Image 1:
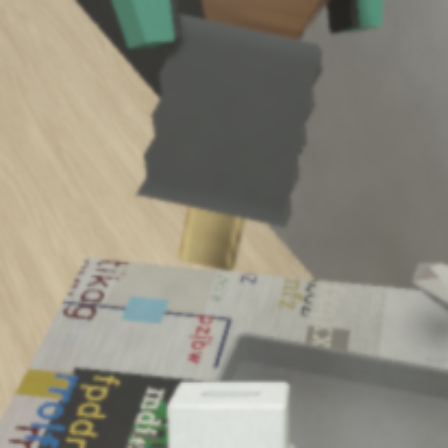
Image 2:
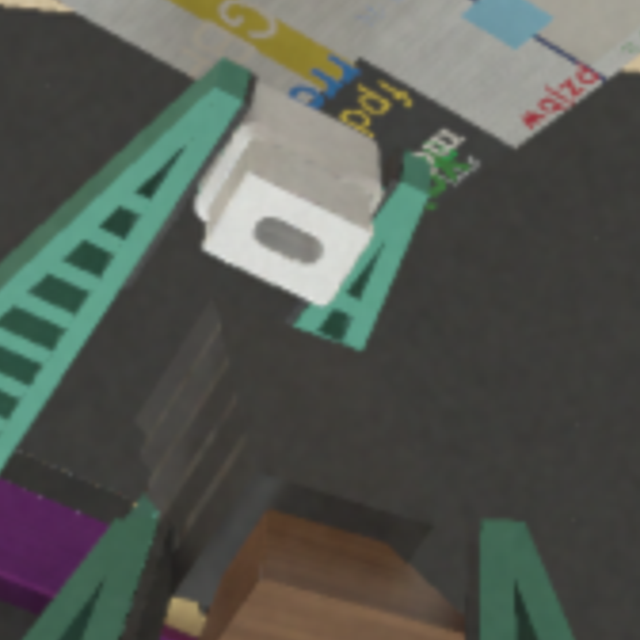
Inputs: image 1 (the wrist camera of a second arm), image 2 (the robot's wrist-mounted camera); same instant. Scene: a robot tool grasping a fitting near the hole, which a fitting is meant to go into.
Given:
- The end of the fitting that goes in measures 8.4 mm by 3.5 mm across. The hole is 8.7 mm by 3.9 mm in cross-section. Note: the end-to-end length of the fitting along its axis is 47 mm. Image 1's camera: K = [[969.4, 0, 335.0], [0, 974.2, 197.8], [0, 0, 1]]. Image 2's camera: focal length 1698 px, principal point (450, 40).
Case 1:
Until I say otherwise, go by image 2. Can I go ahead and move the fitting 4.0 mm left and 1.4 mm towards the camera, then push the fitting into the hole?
No. That move goes the wrong way. Swing the fitting's tail end 11° left and 6° towards the camera, pivoting on its tip. Move the fitting 4.0 mm right and 1.4 mm towards the camera. Then guide it straight in.
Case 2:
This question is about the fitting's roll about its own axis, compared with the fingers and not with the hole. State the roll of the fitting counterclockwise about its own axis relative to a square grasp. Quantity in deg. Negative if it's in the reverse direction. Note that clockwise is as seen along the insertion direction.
-33
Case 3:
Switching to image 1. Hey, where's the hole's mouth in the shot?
(230, 393)
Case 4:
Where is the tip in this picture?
(206, 264)
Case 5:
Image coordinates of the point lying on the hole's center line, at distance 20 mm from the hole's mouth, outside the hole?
(229, 257)
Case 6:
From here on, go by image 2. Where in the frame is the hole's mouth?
(288, 241)
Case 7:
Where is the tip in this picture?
(248, 338)
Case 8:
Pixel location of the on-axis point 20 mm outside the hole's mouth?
(287, 330)
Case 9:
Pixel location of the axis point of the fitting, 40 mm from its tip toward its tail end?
(319, 620)
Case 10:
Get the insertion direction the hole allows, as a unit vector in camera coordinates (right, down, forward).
[-0.08, -0.36, 0.93]
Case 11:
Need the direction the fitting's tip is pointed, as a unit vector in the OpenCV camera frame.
[-0.25, -0.45, 0.85]
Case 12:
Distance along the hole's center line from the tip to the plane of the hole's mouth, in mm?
19.5 mm
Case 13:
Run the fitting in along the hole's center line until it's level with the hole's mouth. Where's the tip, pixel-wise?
(253, 250)
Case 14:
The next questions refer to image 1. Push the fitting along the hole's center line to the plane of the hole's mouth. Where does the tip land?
(207, 399)
